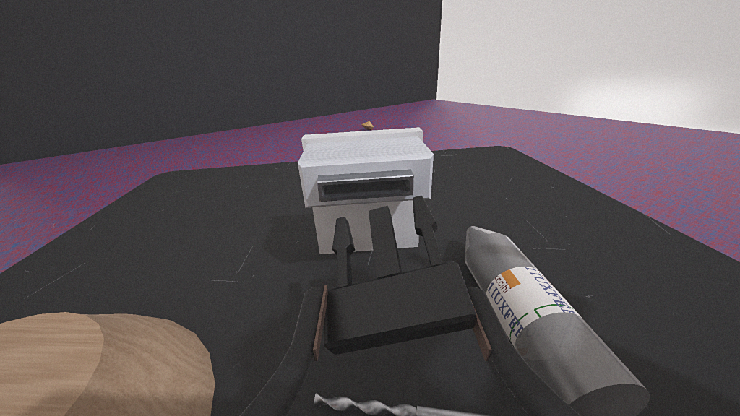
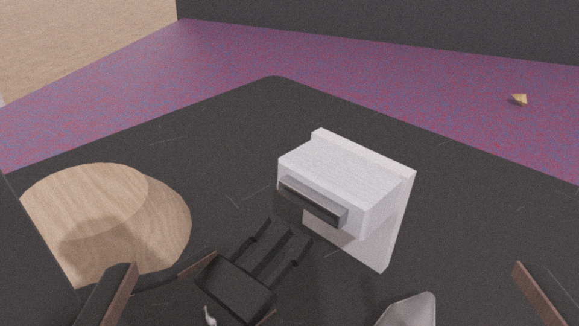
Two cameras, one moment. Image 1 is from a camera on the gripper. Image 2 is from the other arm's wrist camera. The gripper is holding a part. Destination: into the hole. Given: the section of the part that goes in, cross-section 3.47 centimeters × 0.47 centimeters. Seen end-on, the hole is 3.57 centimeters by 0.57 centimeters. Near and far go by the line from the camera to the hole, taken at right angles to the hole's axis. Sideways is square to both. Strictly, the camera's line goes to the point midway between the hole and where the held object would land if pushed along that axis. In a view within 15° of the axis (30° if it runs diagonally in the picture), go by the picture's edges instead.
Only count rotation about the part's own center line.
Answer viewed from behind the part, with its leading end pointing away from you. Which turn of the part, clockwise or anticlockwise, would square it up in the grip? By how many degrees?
Clockwise, 17.3 degrees
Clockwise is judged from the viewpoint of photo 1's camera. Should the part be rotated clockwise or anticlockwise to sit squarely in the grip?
Clockwise
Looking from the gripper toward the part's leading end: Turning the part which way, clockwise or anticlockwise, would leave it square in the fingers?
Clockwise
